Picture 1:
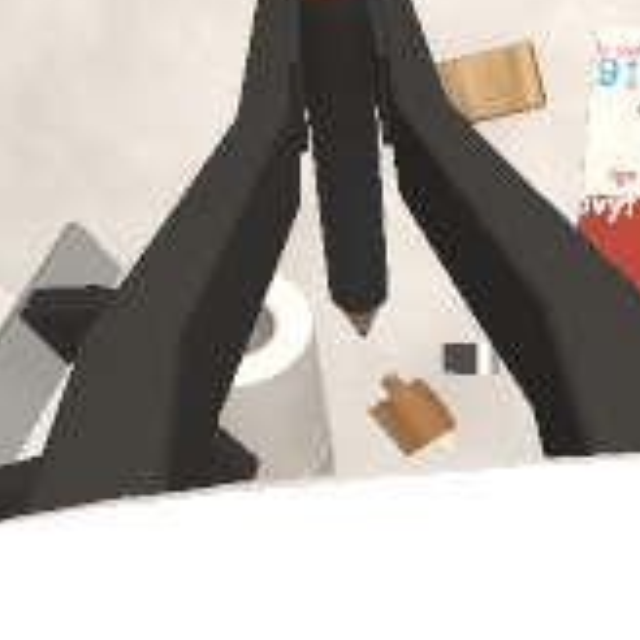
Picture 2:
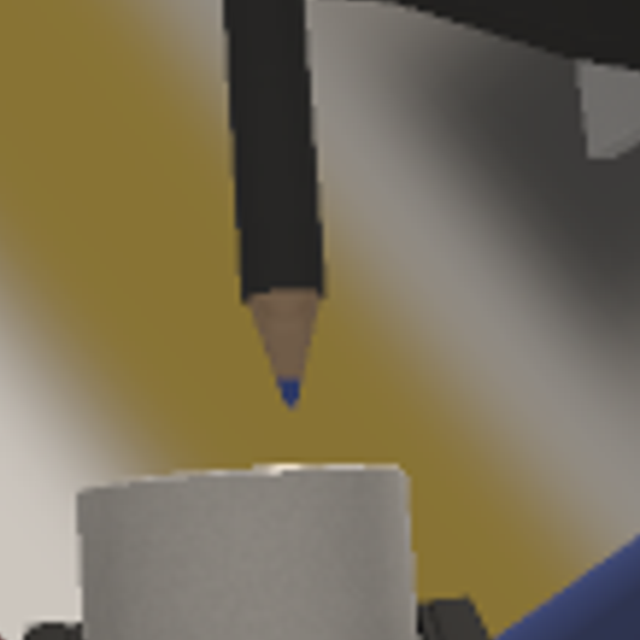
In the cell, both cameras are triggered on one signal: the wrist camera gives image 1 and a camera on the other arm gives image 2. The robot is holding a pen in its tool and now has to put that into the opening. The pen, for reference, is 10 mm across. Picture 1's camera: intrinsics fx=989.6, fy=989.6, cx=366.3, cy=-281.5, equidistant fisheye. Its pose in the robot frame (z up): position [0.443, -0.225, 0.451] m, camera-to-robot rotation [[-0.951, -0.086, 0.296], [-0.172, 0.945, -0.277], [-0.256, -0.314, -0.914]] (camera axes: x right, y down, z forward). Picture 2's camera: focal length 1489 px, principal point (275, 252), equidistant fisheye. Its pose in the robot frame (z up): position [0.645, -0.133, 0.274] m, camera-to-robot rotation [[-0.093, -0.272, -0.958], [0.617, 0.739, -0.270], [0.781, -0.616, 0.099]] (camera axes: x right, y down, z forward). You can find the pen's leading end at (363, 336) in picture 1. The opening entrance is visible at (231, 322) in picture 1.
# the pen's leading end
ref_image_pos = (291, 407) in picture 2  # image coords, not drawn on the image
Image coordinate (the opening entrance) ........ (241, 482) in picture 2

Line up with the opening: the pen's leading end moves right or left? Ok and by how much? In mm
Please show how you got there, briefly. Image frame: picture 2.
Leading end at (291, 407), opening at (241, 482)
Gap along the axis ≈ 10.3 mm
Pushed straight in, it lands at (297, 497)
Its miss has a component of 55.0 px right
Scale that way ≈ 9.65 px/mm
Offset = 55.0 / 9.65 = 5.7 mm
Answer: Left, 5.7 mm
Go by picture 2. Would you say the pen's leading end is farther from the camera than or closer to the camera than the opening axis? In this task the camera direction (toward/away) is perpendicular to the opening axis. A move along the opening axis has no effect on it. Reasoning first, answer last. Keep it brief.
Picture 2: leading end at (291, 407), opening at (241, 482)
Picture 1: leading end at (363, 336), opening at (231, 322)
Let g be the gap along the axis, d the offset away from picture 2's camera, and s the offset to the right in picture 2
s ≈ 5.7 mm
In picture 2 it looks 8.2 mm out along the axis: 1.0 g - 0.08 d = 8.2
In picture 1 it looks 21.9 mm across the axis (right is positive): 0.88 d - 0.47 s = 21.9
Solving: g = 10.4 mm, d = 27.9 mm
Answer: Farther
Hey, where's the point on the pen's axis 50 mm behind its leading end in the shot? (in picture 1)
(344, 128)
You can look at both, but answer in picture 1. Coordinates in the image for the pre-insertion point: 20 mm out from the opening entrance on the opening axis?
(216, 255)
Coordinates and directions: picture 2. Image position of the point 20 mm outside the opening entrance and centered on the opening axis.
(228, 276)
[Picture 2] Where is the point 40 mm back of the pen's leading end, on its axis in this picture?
(268, 75)
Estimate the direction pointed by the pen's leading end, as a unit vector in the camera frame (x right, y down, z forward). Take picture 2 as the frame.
[0.07, 0.97, -0.23]
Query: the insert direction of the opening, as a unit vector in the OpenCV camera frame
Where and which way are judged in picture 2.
[0.07, 0.97, -0.23]
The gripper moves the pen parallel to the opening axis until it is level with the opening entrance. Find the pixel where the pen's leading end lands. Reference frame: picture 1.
(366, 369)
